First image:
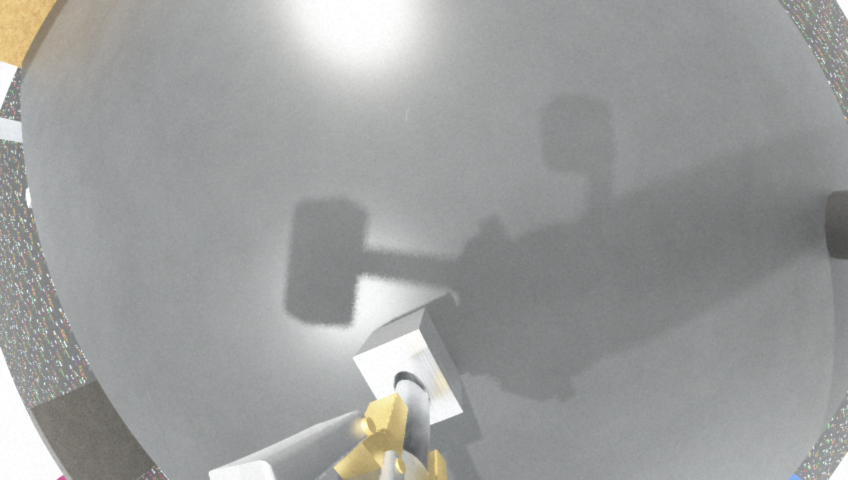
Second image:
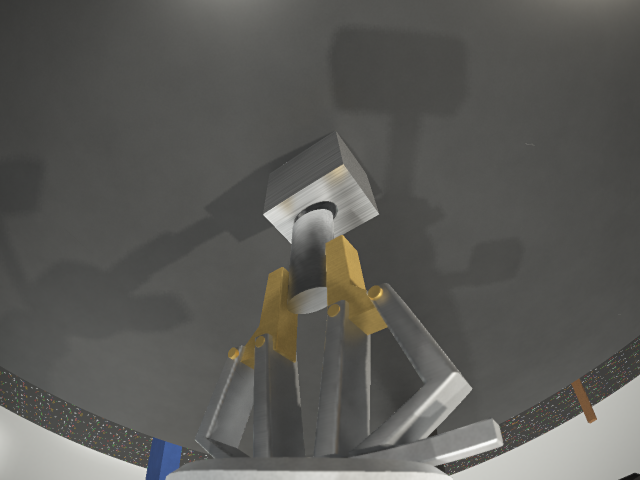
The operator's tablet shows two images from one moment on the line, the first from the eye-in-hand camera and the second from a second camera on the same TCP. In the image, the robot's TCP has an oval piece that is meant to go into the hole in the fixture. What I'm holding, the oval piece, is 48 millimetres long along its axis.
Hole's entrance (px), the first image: (411, 392)
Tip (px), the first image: (413, 399)
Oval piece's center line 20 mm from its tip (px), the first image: (410, 424)
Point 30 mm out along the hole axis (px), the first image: (403, 427)
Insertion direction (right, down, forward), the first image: [0.07, -0.03, 1.00]
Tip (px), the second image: (312, 223)
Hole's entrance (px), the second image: (315, 217)
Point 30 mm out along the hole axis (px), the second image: (317, 257)
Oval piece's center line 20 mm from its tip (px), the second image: (312, 251)
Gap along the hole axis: 3.1 mm
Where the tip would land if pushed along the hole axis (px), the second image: (312, 219)
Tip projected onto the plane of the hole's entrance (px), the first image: (413, 396)

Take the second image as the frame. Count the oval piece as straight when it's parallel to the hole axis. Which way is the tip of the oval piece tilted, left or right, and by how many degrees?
Right, 2 degrees

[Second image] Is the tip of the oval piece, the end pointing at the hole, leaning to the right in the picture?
Yes

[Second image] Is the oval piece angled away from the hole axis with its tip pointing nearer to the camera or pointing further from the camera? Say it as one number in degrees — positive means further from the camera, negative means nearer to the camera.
-3

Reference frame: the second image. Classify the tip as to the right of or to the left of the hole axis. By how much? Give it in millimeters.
1.7 mm left

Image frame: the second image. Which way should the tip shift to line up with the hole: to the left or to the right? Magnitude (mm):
1.7 mm right

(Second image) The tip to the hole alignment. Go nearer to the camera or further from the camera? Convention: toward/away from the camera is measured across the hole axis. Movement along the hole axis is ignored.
Nearer

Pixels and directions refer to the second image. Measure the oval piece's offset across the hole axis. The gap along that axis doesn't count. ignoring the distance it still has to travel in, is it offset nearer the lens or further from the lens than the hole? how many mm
further from the lens, 1.2 mm

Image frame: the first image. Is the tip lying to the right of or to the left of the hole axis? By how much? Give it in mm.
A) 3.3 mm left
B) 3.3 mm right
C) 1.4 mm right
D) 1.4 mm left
C

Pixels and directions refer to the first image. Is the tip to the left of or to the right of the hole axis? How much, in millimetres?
1.4 mm right
